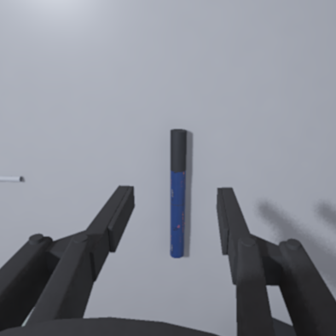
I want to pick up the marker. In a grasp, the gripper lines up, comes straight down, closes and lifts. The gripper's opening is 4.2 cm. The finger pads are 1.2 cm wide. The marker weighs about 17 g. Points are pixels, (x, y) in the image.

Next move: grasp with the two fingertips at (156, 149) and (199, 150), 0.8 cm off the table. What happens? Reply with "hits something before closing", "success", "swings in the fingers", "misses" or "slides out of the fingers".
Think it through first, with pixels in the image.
Way in: clear.
The fingers overlap it by 0.8 cm from their tips.
Width at the pads: 1.5 cm
Once gripped, the pads press on it about 5° from head-on.
Weight: about 17 g
Center of mass: (177, 196), 5.0 cm horizontally from the middle of where it's gripped
The pads can hold that.
Answer: success
